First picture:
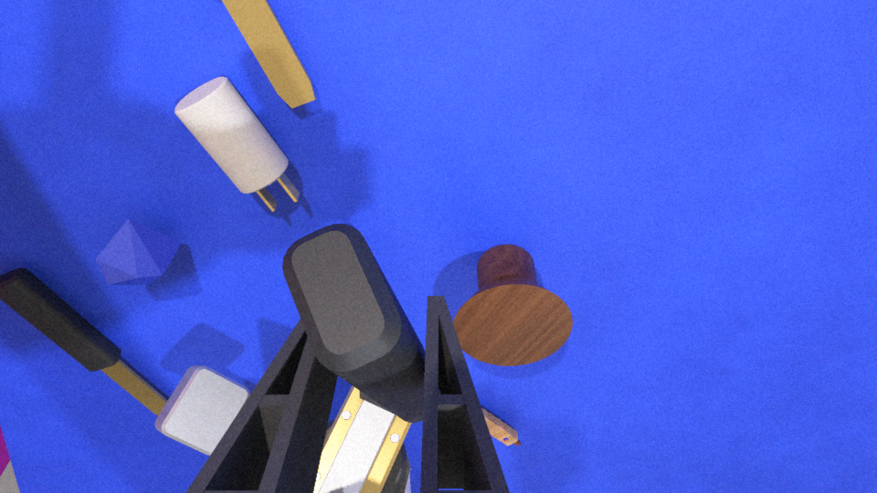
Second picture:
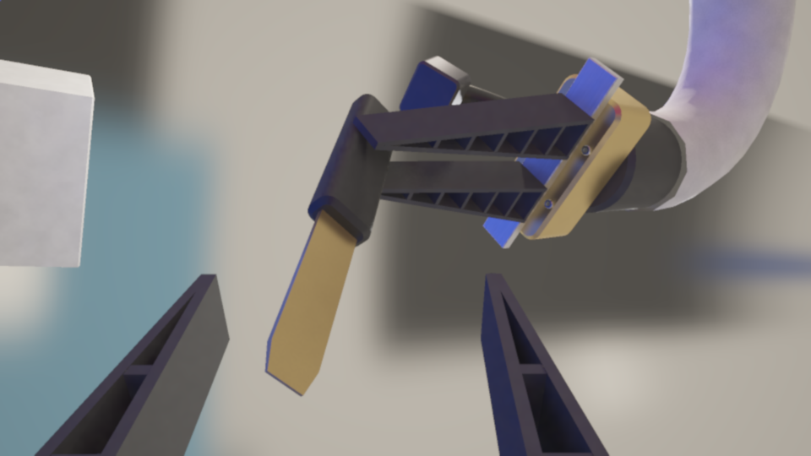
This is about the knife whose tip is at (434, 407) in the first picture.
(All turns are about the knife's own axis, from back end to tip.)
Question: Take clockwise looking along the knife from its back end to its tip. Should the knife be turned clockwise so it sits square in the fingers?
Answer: yes

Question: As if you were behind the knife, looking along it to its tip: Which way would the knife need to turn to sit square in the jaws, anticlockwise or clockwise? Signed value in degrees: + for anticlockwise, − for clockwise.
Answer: -25.0

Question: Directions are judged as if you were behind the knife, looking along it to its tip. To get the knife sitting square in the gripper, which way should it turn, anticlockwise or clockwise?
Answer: clockwise
